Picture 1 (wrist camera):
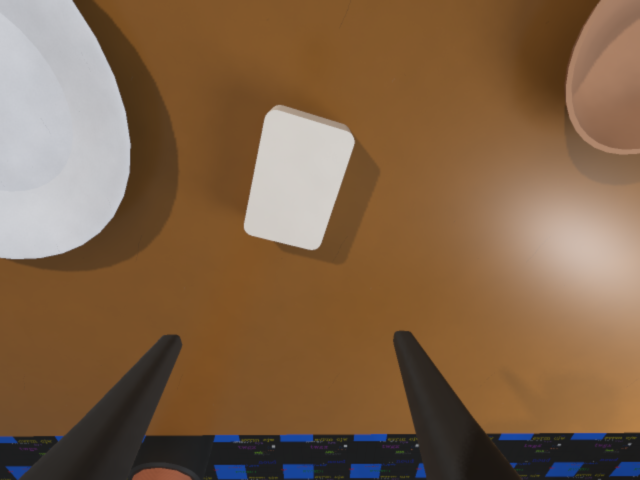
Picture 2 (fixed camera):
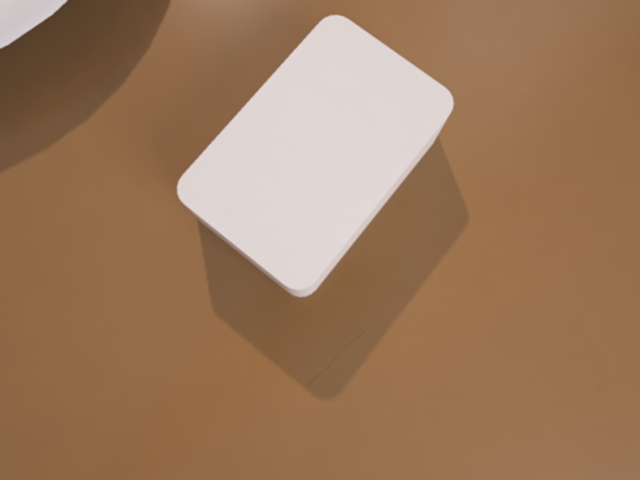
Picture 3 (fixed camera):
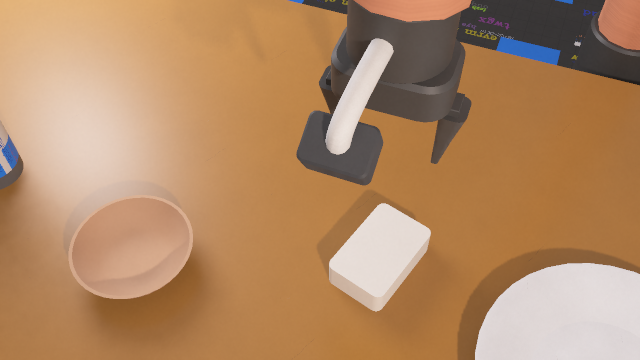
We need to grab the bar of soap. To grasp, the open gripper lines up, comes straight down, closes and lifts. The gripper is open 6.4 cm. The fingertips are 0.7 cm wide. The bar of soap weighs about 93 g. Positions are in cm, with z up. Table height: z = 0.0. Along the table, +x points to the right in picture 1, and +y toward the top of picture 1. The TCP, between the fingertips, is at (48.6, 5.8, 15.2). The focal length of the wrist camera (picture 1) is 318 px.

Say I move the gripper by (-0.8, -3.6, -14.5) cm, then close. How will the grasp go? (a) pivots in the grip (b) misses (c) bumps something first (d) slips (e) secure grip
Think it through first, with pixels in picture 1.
Open fingertips: (252, 229) and (337, 227)
Their height above the table: 0.7 cm
Way in: clear.
The fingers overlap it by 1.8 cm from their tips.
They meet a corner or a slope.
That's too steep for friction to hold.
Answer: d
